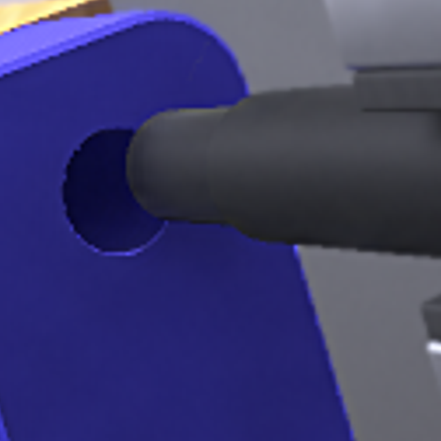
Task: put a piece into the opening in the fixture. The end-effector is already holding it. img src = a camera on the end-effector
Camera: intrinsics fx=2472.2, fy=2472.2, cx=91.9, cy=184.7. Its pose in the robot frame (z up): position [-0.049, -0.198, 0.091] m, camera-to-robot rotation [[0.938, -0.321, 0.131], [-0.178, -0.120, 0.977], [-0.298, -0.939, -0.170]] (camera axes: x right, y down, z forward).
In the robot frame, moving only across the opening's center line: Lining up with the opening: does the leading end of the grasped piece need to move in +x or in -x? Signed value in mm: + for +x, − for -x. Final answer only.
-3.9

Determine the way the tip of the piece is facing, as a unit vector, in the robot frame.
[-0.21, 0.98, -0.04]

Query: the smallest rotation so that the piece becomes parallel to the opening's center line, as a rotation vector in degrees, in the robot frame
[2, 1, 6]

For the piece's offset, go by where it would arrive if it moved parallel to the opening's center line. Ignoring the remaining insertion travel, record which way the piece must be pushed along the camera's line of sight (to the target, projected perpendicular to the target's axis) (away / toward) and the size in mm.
Toward, 3.7 mm

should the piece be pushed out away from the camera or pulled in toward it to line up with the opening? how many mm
pulled in toward the camera, 3.7 mm

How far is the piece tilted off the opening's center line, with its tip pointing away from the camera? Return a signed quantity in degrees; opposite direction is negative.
7

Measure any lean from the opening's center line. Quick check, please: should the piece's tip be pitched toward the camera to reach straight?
Yes

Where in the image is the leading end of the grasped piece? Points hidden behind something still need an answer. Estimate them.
(175, 165)

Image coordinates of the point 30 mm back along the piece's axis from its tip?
(367, 166)

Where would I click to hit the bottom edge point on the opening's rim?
(118, 253)

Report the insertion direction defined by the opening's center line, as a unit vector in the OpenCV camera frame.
[-0.46, -0.01, 0.89]

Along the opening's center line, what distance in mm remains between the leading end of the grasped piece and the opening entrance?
1.7 mm

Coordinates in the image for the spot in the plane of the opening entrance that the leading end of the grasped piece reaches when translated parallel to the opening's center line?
(164, 165)
